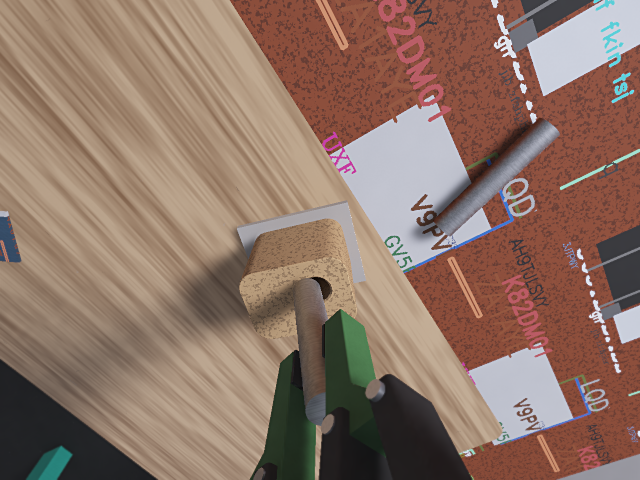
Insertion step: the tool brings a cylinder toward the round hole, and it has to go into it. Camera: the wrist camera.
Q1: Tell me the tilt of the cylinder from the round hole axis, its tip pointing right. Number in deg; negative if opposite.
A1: -7
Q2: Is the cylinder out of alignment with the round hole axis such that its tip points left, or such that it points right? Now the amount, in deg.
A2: Left, 7 degrees
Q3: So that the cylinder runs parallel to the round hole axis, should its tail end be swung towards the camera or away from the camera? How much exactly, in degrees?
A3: Away, 5 degrees
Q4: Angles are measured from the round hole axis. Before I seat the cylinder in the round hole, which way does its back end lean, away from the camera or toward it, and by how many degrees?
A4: Toward the camera, by 5 degrees.
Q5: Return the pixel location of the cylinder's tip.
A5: (306, 290)
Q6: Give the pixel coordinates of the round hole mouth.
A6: (315, 290)
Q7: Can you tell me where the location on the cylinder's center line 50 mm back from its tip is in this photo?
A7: (319, 363)
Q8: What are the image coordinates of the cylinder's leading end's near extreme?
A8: (307, 278)
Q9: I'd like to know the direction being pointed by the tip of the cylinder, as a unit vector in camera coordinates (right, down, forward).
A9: [-0.12, -0.36, 0.93]
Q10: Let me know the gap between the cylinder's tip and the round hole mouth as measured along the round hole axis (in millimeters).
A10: 2 mm
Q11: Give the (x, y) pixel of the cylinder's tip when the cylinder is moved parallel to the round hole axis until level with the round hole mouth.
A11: (306, 288)
